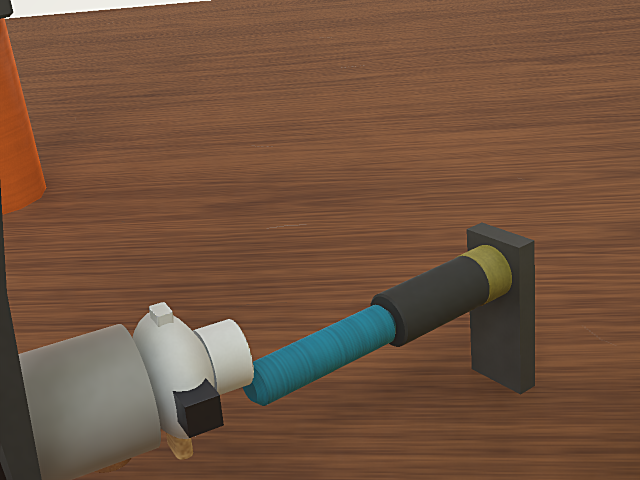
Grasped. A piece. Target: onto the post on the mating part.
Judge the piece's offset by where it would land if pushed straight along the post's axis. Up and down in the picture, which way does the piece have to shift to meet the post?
Down
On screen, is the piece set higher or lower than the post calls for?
higher
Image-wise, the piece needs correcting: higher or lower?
Lower
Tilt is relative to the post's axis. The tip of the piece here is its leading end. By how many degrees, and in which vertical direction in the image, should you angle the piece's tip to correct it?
6° up
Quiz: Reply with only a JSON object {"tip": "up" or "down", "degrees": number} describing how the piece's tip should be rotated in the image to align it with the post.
{"tip": "up", "degrees": 6}
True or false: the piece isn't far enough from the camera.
True
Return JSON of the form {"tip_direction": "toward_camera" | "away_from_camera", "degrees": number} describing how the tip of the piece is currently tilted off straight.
{"tip_direction": "toward_camera", "degrees": 5}
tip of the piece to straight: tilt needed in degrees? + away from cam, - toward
+5°
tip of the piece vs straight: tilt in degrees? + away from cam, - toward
-5°
